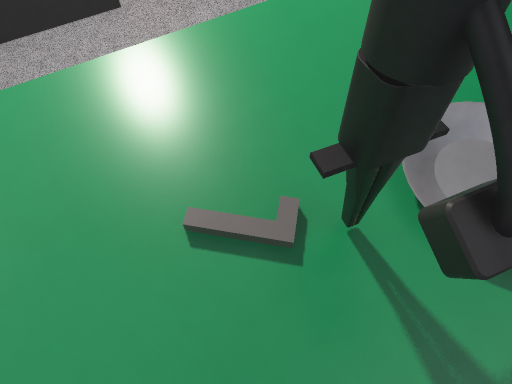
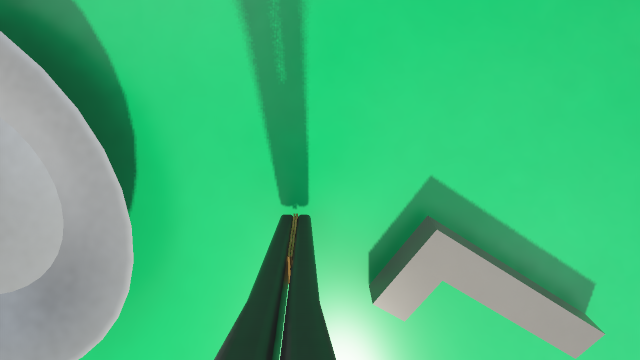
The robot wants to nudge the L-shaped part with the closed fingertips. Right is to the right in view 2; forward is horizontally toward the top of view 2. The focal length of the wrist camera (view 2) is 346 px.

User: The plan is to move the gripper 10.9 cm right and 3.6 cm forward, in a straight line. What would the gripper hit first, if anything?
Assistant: Nothing

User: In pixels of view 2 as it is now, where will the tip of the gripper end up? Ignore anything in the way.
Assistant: [571, 144]

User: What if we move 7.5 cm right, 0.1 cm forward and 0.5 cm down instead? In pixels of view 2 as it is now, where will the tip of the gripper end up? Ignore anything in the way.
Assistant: [465, 218]

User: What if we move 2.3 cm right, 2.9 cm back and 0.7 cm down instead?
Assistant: [346, 273]
